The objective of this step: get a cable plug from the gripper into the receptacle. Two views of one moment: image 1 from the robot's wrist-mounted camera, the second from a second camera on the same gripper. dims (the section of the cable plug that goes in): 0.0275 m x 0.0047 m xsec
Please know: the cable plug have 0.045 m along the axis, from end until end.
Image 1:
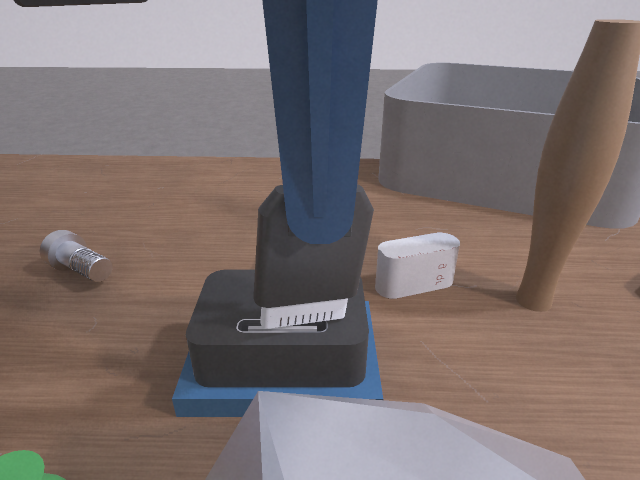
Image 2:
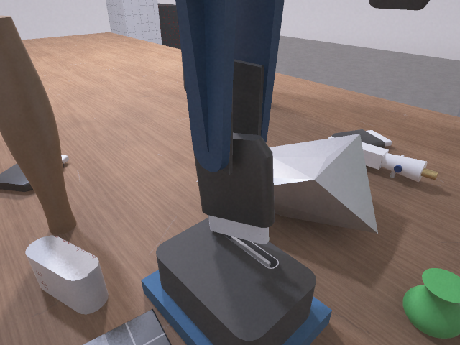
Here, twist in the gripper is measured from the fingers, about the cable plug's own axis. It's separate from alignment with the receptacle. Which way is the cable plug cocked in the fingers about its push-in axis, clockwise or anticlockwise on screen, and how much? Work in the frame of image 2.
anticlockwise, 19°
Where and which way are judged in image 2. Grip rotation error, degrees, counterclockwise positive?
+19°
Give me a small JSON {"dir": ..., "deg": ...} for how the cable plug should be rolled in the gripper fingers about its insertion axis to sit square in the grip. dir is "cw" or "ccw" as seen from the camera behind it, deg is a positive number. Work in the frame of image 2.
{"dir": "cw", "deg": 19}
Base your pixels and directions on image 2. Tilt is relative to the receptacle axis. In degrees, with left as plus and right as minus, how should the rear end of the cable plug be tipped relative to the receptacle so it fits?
-5°
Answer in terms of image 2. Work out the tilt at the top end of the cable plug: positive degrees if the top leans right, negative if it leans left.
-5°
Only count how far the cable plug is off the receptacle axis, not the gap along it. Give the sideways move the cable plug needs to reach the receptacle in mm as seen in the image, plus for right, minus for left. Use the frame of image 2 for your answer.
+5.0 mm
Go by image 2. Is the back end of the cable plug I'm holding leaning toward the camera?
No.
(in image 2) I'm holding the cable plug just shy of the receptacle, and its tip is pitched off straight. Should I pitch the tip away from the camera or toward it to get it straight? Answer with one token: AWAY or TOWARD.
AWAY
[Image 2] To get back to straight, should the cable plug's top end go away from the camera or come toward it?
Toward
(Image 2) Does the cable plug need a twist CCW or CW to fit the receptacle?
It needs a 19° twist CW.
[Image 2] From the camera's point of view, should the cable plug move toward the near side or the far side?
Toward the near side.
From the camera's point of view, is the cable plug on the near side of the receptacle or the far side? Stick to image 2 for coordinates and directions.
The far side.
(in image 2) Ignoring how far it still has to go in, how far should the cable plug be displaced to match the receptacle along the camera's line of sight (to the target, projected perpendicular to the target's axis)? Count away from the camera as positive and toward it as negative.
-4.7 mm
